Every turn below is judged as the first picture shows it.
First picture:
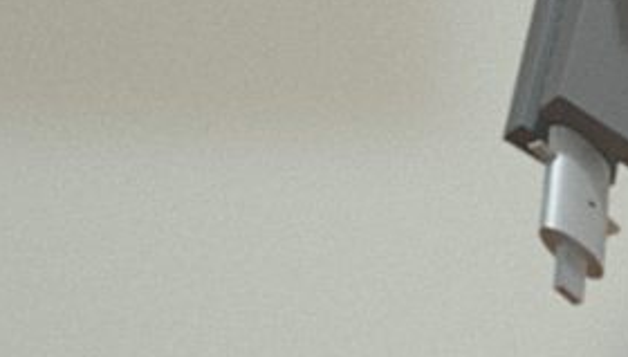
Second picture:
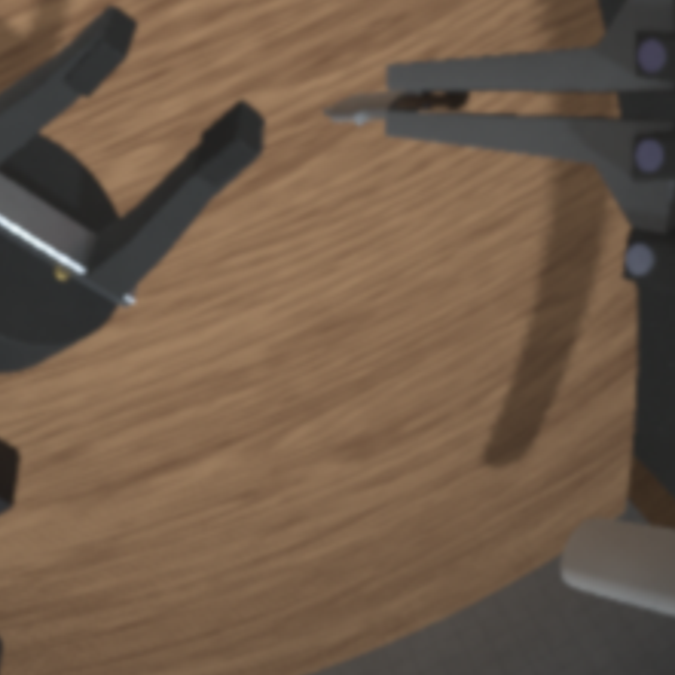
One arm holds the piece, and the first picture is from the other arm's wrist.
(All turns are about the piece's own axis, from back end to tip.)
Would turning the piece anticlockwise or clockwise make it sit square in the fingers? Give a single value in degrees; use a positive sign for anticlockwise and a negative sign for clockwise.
18
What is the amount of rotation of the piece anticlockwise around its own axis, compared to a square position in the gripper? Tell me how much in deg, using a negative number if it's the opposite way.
-18
